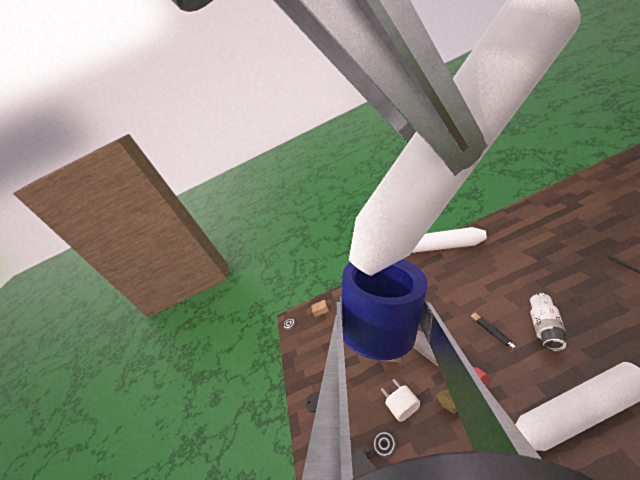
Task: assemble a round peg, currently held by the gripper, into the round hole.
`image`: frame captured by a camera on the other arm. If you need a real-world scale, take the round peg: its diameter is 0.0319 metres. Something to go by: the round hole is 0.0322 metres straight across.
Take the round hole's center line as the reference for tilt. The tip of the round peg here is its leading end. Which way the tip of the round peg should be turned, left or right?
It should be turned to the right.

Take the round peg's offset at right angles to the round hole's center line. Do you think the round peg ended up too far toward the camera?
Yes

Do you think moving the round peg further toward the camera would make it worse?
Yes

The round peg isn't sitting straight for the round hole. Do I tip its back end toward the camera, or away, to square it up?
Toward

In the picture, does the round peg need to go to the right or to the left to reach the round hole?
It needs to go to the right.
